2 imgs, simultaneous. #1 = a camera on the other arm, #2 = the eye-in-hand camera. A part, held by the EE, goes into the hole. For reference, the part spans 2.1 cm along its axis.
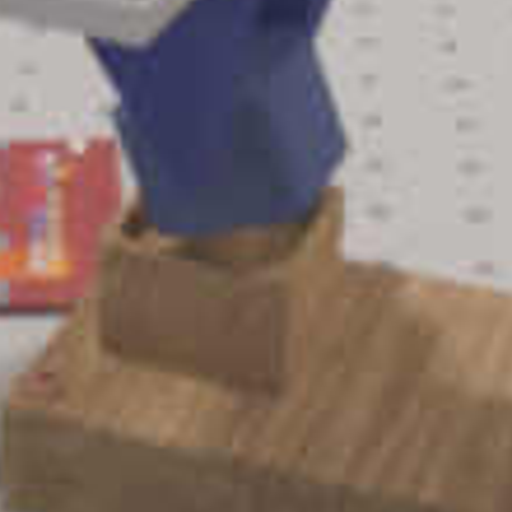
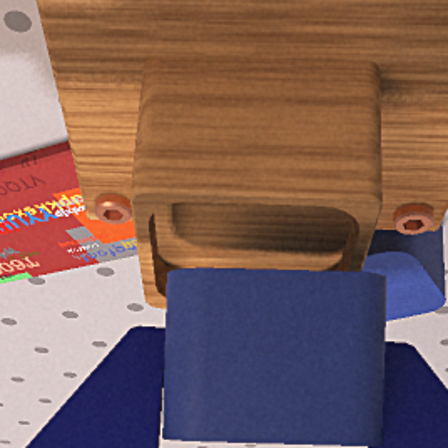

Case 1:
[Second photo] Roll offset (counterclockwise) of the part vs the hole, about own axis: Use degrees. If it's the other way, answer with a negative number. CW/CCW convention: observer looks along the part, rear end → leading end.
-2.7

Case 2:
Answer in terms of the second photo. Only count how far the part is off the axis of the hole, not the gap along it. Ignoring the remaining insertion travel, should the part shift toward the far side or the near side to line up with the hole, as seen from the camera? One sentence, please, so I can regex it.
It should shift toward the far side.

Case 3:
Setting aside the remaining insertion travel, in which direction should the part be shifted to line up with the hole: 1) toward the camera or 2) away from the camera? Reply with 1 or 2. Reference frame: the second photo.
2

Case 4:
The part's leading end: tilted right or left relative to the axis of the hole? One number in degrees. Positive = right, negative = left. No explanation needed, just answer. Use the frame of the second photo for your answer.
-0.4

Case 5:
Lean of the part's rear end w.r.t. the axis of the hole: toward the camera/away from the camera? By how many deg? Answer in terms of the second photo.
Away, 21.0 degrees

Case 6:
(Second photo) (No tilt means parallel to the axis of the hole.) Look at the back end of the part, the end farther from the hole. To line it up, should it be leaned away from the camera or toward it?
Toward it
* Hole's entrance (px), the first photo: (224, 212)
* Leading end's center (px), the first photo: (252, 189)
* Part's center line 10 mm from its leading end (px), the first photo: (232, 132)
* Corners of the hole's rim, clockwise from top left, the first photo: (173, 156), (334, 188), (280, 273), (109, 236)
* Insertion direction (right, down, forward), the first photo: [0.01, 0.87, 0.50]
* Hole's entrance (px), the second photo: (250, 261)
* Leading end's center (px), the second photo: (269, 285)
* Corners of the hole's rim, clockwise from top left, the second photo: (145, 200), (366, 207), (336, 310), (157, 303)
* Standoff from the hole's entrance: 6.8 mm
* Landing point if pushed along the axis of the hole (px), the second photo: (271, 241)
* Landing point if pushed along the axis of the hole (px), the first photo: (250, 226)

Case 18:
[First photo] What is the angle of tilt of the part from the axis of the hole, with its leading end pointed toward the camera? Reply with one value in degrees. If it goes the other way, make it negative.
5.7

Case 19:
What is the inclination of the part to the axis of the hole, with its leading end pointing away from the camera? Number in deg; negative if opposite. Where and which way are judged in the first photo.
-5.7
